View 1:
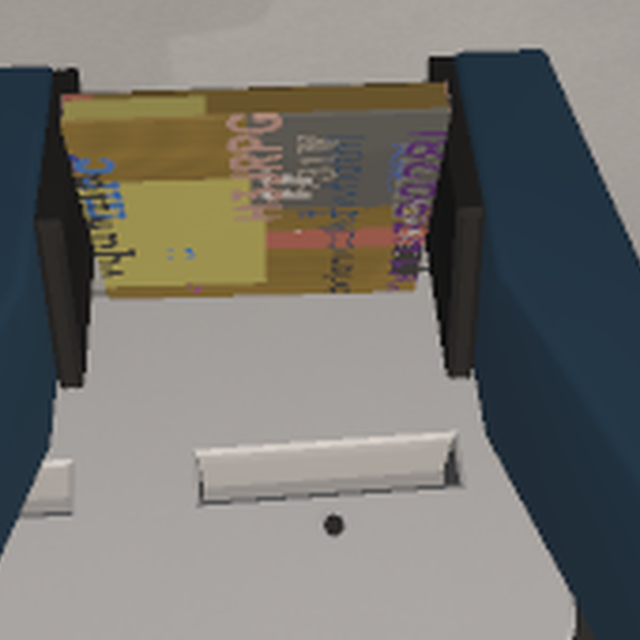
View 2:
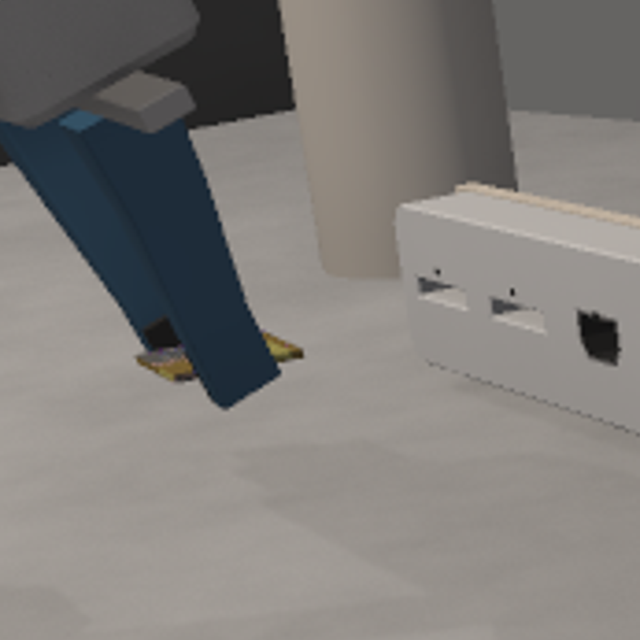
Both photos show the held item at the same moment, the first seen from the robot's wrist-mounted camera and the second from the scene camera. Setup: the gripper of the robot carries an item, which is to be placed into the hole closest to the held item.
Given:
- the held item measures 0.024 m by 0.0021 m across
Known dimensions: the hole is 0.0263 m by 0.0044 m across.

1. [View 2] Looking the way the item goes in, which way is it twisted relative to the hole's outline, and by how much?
Clockwise, 3°
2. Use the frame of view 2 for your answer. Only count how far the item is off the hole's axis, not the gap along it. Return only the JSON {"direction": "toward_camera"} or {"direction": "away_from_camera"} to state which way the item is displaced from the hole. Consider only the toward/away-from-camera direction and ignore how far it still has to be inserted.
{"direction": "toward_camera"}
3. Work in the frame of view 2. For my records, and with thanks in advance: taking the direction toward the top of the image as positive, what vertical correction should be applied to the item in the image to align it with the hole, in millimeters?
+3.7 mm
